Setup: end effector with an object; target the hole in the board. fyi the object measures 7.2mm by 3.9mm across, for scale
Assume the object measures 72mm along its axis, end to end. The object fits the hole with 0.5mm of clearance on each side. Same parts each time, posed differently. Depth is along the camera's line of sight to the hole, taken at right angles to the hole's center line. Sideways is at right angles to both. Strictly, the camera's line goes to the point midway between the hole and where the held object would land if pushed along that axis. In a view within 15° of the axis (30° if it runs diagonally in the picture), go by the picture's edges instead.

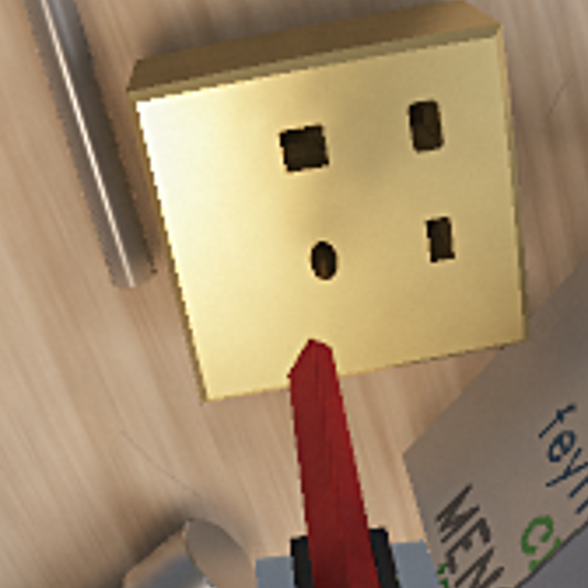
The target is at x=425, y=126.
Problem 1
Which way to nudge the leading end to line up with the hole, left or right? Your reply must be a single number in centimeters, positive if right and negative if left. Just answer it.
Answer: +2.95
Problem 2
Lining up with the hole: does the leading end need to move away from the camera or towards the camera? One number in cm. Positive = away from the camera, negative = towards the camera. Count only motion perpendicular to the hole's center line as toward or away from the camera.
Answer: -1.74
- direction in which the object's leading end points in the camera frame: [0.00, -0.44, 0.90]

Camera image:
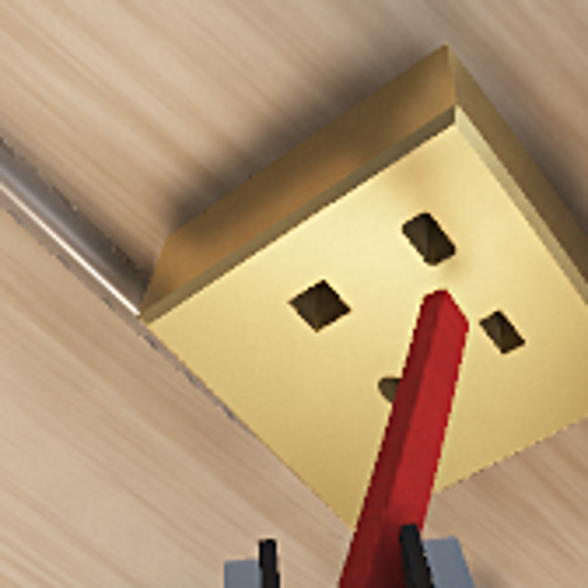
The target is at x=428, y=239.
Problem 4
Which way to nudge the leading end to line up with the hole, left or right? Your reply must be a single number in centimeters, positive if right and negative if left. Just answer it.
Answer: -0.19
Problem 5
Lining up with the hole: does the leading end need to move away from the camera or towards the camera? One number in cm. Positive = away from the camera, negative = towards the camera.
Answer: -0.61
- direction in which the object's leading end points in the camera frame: [0.32, -0.61, 0.73]

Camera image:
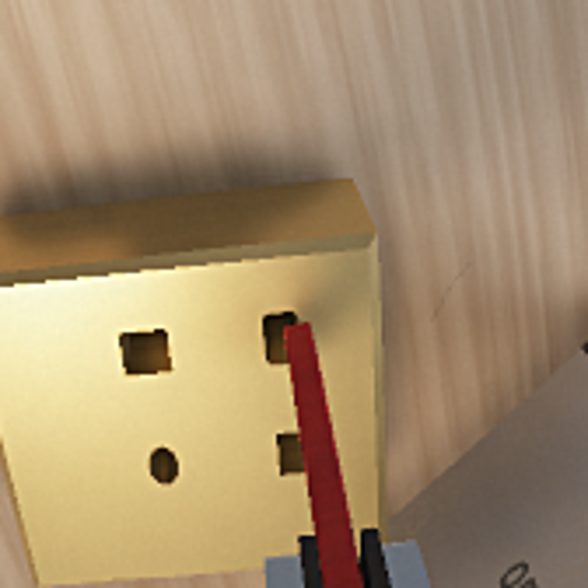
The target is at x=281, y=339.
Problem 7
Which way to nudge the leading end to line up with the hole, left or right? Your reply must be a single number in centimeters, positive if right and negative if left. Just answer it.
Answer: -0.26
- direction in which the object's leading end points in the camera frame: [-0.03, -0.50, 0.87]
